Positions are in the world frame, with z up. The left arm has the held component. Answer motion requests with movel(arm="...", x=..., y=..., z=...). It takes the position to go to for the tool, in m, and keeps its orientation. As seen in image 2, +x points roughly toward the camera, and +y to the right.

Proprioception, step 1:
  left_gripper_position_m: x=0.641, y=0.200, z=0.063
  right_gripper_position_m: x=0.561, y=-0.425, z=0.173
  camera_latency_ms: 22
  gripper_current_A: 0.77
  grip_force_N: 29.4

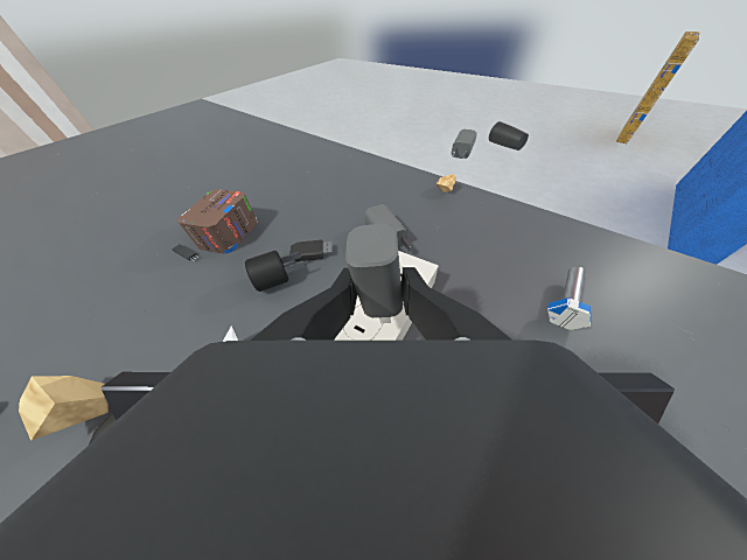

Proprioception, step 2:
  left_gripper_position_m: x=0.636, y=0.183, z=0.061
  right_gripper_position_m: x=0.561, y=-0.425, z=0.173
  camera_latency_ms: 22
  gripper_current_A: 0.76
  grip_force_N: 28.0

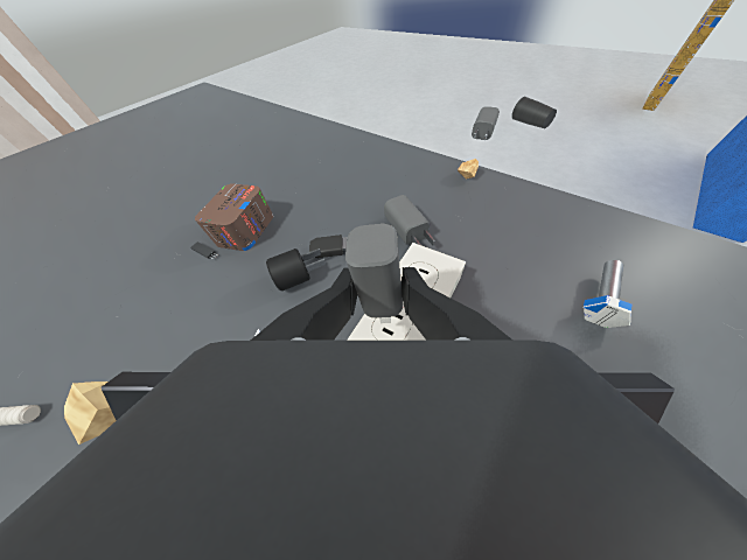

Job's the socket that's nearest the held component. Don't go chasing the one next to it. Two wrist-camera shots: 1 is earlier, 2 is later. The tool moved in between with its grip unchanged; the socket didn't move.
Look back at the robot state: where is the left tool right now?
x=0.636, y=0.183, z=0.061

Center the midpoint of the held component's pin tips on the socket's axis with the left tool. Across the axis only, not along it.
movel(arm="left", x=0.636, y=0.187, z=0.061)
